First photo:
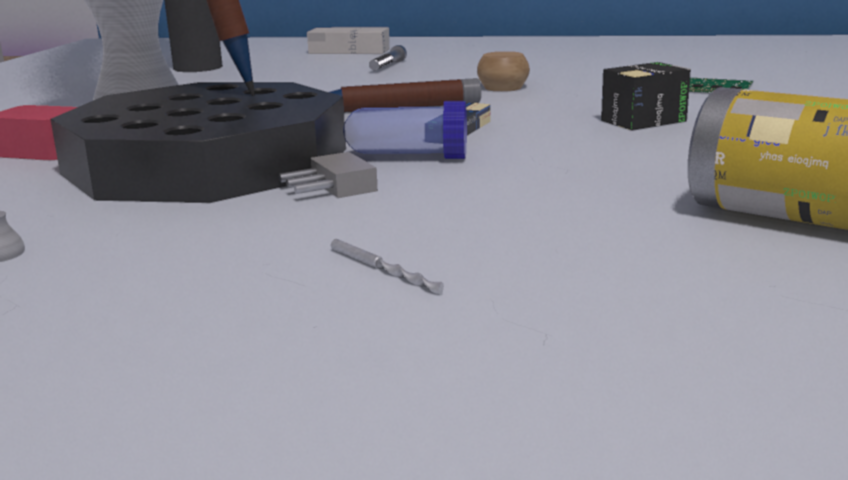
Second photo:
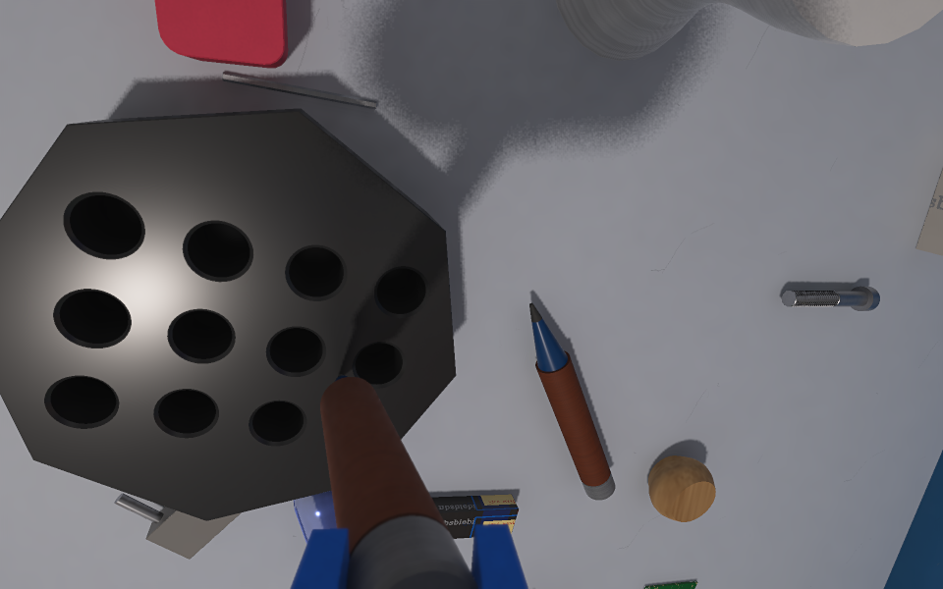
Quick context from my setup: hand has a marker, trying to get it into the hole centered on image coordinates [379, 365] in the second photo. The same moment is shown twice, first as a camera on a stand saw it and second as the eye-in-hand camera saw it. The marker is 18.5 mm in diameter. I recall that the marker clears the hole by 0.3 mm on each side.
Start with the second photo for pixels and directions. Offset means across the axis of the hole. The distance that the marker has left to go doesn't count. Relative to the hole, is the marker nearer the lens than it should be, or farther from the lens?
Farther

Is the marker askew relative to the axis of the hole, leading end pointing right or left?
left

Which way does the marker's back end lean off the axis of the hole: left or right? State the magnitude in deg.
4.2° right

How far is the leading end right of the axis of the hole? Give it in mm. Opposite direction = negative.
-16

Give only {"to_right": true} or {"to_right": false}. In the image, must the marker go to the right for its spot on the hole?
{"to_right": true}

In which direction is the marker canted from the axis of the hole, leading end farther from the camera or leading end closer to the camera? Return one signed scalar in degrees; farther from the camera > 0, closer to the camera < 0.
14.7
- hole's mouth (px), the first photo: (259, 91)
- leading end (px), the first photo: (253, 95)
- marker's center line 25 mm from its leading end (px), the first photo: (240, 55)
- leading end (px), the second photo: (340, 376)
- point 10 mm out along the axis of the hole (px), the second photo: (382, 378)
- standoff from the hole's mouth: 0 mm
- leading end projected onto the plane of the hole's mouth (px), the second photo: (340, 375)
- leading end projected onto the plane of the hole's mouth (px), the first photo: (253, 96)
